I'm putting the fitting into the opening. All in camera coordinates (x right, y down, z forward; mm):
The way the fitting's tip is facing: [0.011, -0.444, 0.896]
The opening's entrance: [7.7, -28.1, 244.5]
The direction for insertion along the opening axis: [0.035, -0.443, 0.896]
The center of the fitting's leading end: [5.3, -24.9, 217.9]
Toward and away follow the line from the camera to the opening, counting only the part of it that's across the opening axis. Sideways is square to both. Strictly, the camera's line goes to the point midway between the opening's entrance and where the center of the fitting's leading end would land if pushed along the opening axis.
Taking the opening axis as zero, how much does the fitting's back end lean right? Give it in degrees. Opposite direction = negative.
1
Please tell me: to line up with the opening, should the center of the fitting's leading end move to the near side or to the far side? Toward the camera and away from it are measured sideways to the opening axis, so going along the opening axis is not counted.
far side
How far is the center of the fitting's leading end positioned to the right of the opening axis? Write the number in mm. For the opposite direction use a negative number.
-1.7
